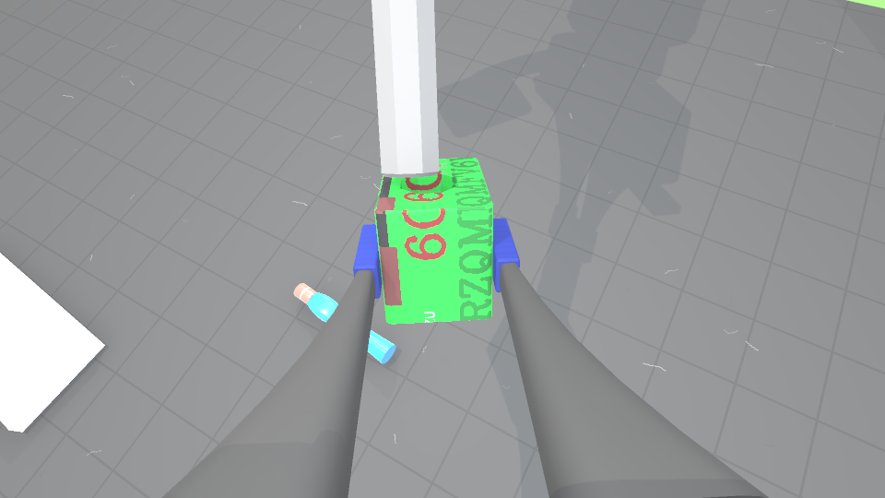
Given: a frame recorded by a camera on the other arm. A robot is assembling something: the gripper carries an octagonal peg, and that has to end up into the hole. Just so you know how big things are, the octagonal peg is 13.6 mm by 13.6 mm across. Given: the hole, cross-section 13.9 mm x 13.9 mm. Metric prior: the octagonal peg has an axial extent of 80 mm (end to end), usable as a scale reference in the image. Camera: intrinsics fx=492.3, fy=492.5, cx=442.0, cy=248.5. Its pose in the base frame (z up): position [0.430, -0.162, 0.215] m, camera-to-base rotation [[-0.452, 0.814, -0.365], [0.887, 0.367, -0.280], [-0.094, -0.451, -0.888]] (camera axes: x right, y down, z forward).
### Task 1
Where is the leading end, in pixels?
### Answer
(410, 175)

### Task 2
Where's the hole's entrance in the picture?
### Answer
(429, 183)

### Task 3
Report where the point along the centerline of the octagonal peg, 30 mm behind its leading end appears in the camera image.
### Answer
(404, 42)

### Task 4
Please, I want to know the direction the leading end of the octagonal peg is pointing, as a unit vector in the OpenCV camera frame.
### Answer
[0.03, 0.97, 0.23]

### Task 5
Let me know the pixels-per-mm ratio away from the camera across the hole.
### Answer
1.4

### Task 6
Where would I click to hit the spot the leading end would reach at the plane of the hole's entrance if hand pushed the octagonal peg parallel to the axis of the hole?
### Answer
(411, 183)

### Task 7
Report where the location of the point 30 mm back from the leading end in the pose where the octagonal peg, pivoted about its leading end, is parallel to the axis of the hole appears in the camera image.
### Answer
(401, 41)

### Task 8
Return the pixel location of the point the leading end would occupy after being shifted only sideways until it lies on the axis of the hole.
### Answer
(428, 174)

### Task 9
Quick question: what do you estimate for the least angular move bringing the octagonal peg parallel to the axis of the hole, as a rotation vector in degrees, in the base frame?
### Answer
[-6, 12, -1]

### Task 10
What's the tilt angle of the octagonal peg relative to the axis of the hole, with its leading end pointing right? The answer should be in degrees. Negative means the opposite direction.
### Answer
-1

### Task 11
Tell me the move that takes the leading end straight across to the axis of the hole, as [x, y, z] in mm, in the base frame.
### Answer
[-2.1, 3.8, -0.3]

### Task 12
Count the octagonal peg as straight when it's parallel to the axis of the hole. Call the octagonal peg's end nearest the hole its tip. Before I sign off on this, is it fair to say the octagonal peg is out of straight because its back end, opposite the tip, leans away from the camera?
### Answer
Yes

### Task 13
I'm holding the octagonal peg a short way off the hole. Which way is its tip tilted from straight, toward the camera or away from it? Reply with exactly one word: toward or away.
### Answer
toward

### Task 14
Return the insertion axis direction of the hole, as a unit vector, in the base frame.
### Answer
[0.54, 0.23, -0.81]
